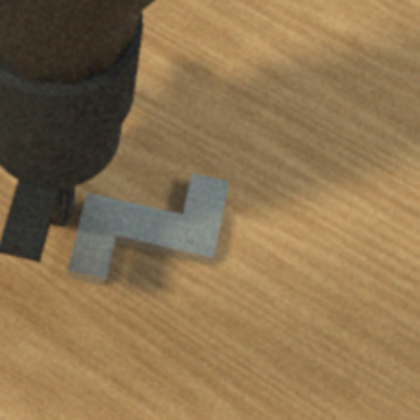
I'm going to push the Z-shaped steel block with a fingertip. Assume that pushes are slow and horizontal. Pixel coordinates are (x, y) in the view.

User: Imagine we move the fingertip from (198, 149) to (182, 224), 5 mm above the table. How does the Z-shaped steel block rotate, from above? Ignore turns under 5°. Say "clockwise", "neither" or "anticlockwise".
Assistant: clockwise

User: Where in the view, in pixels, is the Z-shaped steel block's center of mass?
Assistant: (148, 229)

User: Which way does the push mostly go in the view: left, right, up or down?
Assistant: down
